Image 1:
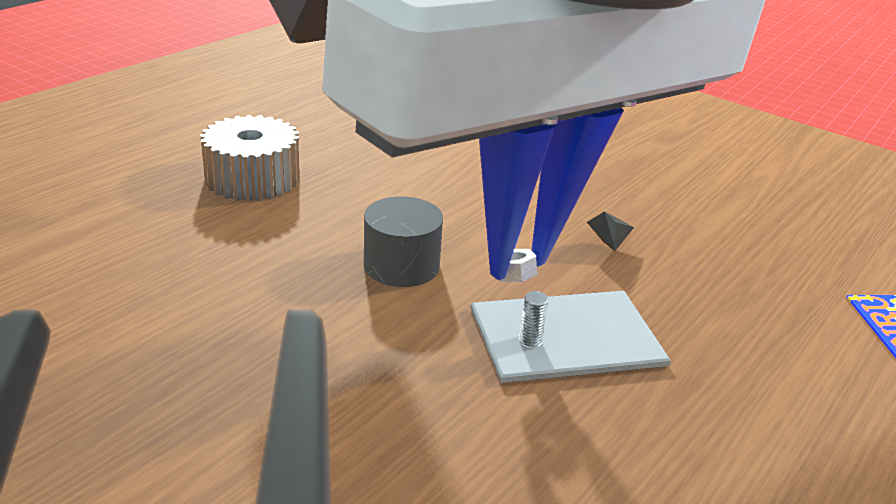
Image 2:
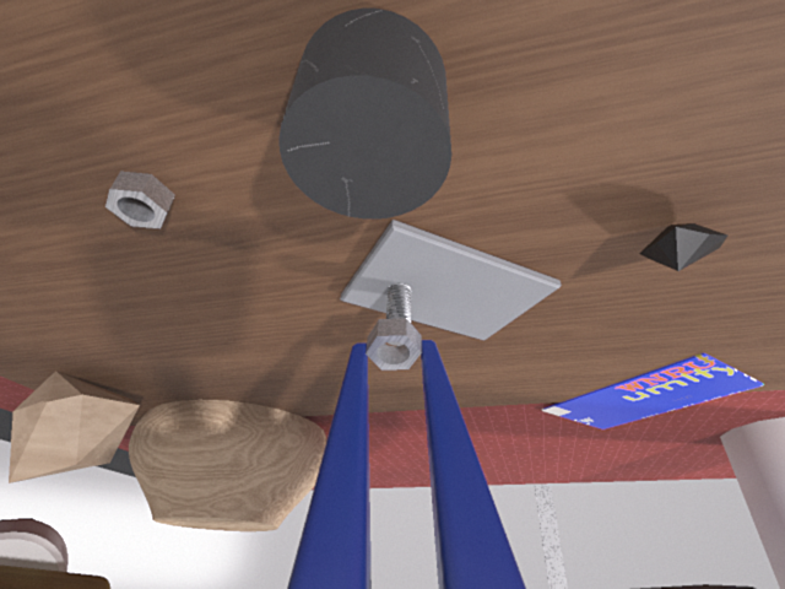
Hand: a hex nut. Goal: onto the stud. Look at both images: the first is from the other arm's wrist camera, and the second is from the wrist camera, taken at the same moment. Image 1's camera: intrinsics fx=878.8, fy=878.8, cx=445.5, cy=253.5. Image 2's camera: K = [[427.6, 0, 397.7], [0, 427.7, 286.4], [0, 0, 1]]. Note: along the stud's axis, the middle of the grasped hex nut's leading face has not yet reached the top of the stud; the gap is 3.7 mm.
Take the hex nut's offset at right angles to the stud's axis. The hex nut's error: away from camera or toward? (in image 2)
Toward the camera.
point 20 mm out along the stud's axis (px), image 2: (396, 405)
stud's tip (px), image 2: (397, 340)
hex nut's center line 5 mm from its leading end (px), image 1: (514, 261)
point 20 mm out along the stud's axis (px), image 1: (544, 246)
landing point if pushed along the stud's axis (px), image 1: (514, 284)
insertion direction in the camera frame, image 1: [-0.06, 0.84, 0.54]

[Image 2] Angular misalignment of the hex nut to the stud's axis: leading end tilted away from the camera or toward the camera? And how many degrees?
away, 17.1 degrees
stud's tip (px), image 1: (536, 297)
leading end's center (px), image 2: (394, 335)
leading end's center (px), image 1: (515, 275)
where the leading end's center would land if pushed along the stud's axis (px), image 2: (394, 323)
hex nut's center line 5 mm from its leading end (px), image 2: (393, 348)

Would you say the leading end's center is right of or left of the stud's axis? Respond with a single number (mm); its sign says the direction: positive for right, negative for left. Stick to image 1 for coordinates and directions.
-8
